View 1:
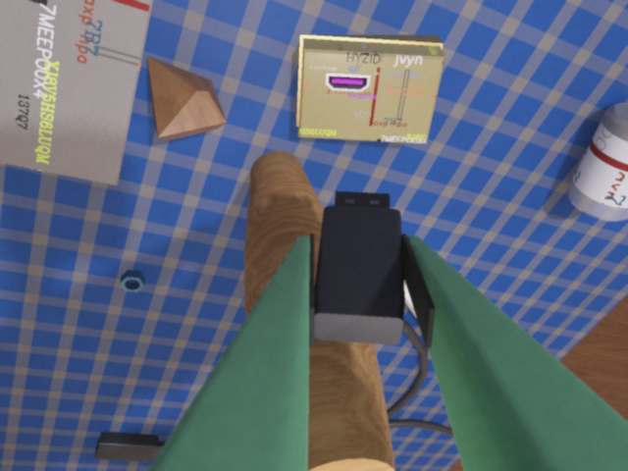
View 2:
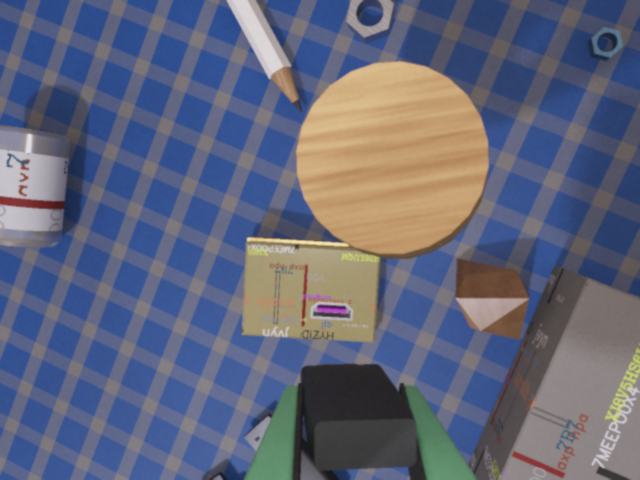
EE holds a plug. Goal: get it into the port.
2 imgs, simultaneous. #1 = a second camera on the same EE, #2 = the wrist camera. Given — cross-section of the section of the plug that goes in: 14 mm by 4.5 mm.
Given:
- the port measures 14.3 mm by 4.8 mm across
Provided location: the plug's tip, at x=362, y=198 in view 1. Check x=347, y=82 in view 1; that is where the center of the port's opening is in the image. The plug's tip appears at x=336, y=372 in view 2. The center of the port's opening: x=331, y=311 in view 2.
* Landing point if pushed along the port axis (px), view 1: x=348, y=79
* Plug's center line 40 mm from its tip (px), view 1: x=358, y=315

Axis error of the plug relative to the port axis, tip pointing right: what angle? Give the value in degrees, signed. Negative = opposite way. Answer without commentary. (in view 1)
5

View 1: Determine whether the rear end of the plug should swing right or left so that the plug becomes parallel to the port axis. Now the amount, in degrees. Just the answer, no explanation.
Right, 5 degrees

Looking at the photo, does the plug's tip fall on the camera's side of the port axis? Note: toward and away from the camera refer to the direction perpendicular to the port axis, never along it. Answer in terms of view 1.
Yes
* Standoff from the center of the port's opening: 73.1 mm

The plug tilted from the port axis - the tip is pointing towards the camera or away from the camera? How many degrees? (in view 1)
0 degrees
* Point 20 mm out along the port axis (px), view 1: x=350, y=108
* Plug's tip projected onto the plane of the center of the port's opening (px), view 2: x=331, y=314
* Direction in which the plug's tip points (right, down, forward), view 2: [-0.08, -0.05, 1.00]

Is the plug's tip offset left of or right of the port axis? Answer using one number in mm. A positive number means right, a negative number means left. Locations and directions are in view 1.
0.5
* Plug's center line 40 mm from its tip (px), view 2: x=362, y=435

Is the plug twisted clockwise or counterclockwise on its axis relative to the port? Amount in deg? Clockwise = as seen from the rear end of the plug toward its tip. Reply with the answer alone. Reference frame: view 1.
Counterclockwise, 3 degrees

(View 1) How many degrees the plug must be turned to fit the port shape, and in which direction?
3° clockwise

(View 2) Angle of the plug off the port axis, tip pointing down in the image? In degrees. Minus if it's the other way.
1

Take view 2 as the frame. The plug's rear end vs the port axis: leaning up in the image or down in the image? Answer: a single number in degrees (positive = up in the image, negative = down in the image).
1
